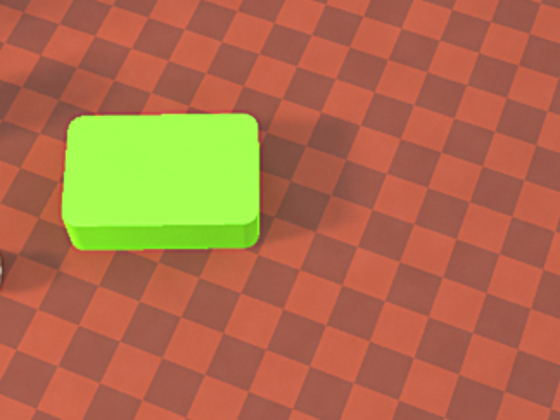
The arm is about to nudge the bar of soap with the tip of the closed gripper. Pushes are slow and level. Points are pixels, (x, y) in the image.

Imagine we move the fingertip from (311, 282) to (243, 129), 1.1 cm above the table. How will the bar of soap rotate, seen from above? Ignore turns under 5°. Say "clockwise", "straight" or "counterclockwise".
counterclockwise
